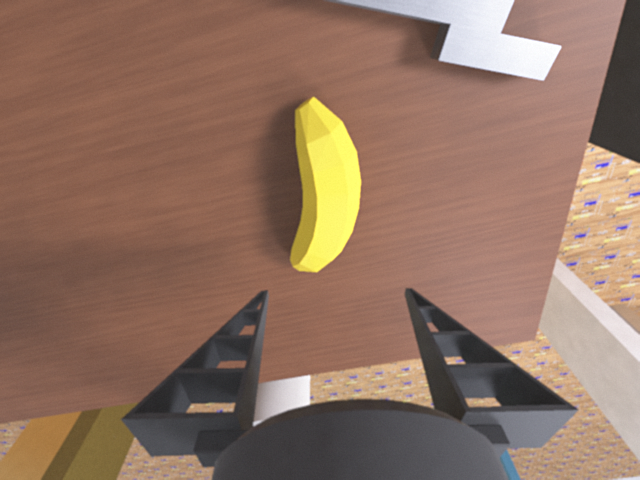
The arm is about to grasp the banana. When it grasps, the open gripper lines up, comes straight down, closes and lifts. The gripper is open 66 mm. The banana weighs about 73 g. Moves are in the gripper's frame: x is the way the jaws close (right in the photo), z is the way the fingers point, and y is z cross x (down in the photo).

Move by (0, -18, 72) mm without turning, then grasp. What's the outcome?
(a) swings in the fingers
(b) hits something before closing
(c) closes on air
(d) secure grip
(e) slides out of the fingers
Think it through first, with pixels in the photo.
Open fingertips: (279, 192) and (382, 191)
Their height above the table: 11 mm
Way in: clear.
The fingers overlap it by 20 mm from their tips.
Width at the pads: 35 mm
Once gripped, the pads press on it head-on.
Weight: about 73 g
Center of mass: (324, 205), 9 mm horizontally from the middle of where it's gripped
The pads can hold that.
Answer: d

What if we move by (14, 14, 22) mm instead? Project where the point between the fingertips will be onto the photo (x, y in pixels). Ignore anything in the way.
(358, 281)

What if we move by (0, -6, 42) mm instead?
(332, 233)
